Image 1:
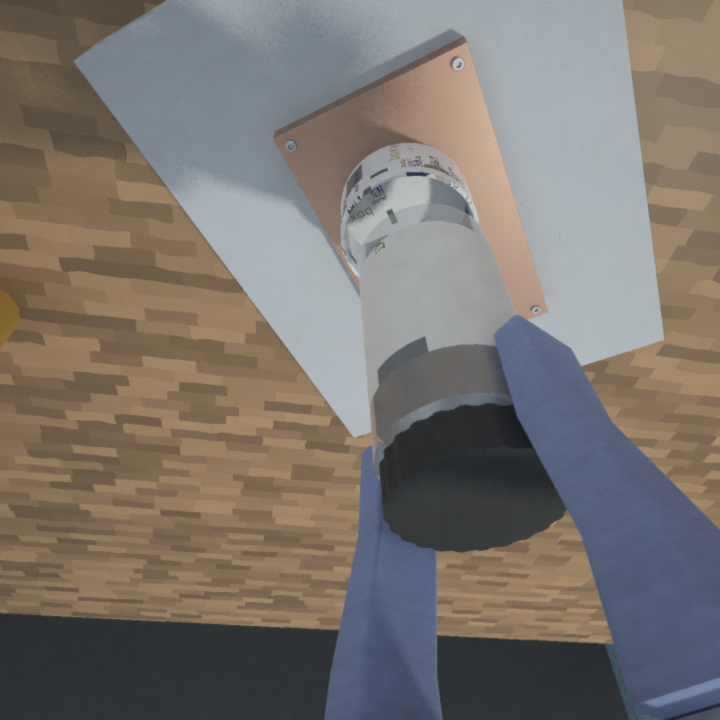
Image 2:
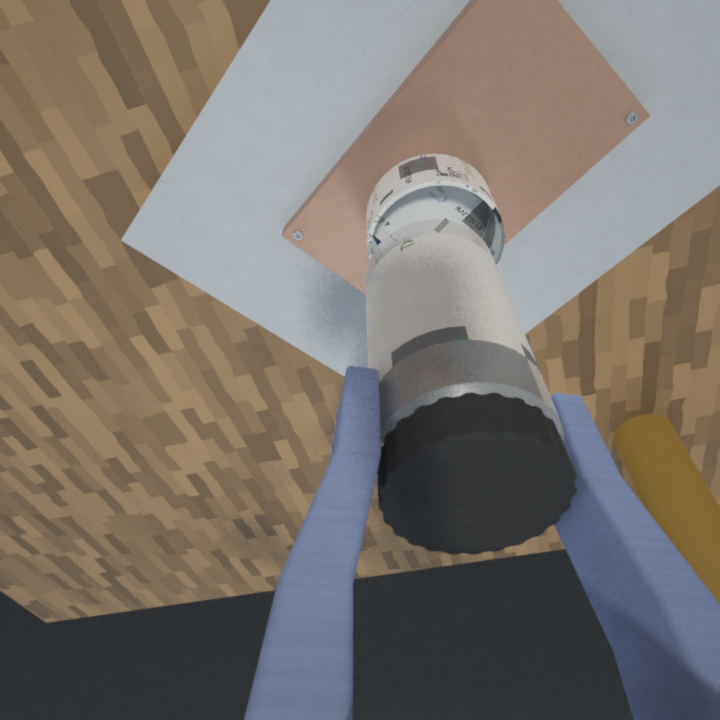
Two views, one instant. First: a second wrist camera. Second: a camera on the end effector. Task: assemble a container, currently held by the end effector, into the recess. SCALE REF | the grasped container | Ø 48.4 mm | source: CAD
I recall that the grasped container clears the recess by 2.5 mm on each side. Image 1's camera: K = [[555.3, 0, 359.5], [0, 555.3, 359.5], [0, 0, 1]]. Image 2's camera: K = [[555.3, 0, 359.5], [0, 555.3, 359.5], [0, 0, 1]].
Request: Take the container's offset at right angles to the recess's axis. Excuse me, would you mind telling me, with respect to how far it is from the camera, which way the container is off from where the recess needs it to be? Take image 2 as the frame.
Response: Too near the camera

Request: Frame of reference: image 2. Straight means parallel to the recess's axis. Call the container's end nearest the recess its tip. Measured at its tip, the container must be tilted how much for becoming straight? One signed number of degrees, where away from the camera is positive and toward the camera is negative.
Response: -2°

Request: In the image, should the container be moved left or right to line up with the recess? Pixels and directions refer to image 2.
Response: Right

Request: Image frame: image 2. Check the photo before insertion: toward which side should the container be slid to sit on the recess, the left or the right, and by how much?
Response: The right, 5 mm
